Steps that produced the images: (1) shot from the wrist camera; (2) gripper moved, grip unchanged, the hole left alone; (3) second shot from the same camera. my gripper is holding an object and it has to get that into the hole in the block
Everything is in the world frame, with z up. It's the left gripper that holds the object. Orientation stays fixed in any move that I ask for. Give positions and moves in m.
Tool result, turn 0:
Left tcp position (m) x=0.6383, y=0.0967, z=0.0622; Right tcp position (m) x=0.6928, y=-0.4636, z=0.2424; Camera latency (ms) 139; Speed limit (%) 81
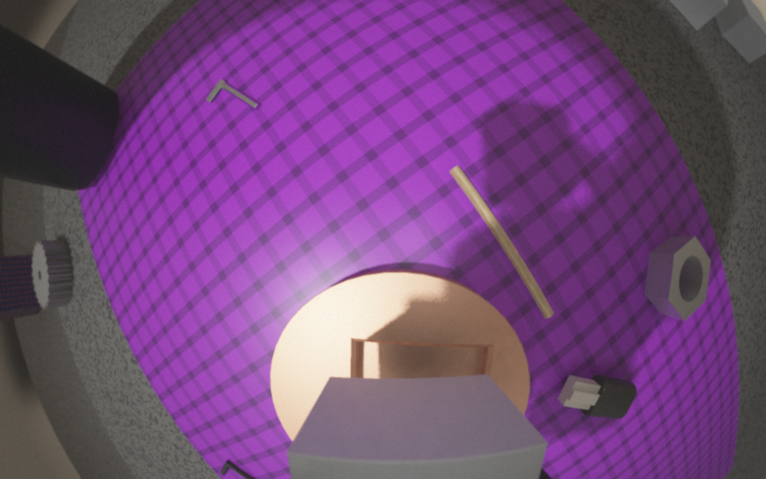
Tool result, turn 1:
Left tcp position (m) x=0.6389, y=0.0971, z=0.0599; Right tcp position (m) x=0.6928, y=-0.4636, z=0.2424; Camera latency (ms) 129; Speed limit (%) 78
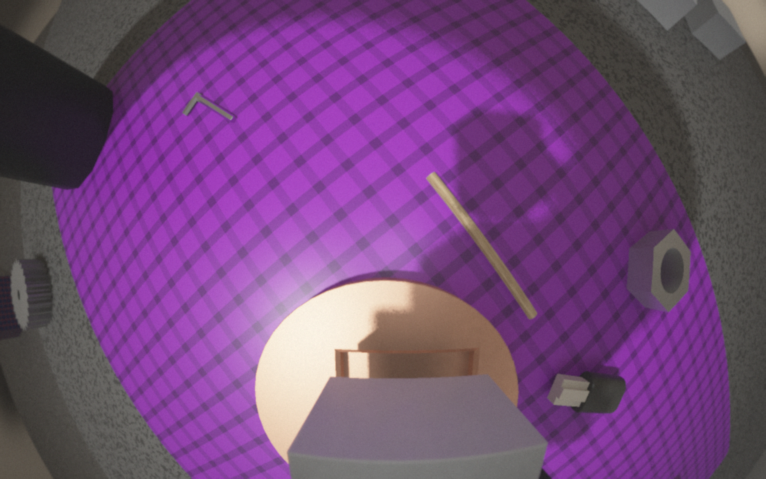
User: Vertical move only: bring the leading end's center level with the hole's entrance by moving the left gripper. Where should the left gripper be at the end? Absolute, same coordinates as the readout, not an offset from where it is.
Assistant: x=0.6389, y=0.0971, z=0.0410
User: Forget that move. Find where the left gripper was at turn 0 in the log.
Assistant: x=0.6383, y=0.0967, z=0.0622
